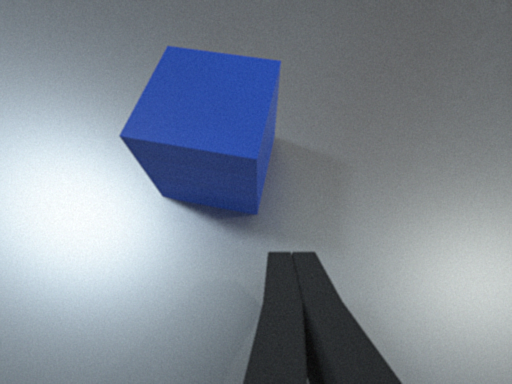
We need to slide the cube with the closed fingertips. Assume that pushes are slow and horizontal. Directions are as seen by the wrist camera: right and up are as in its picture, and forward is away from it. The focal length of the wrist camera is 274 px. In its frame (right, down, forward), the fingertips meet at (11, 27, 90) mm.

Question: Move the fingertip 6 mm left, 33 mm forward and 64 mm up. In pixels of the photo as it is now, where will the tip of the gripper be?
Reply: (267, 108)

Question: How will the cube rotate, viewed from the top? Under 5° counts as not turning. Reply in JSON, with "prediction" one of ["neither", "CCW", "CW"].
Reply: {"prediction": "CCW"}
